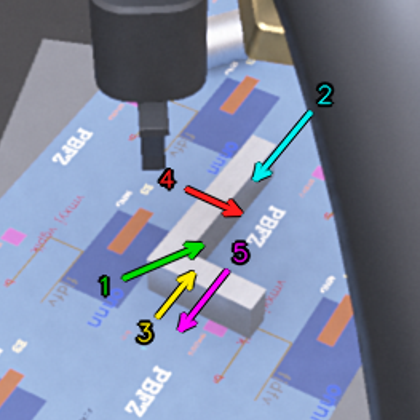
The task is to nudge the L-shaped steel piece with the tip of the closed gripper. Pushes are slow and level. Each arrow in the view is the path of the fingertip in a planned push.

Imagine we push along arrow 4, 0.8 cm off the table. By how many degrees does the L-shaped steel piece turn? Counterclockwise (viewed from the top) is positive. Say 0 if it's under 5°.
-24
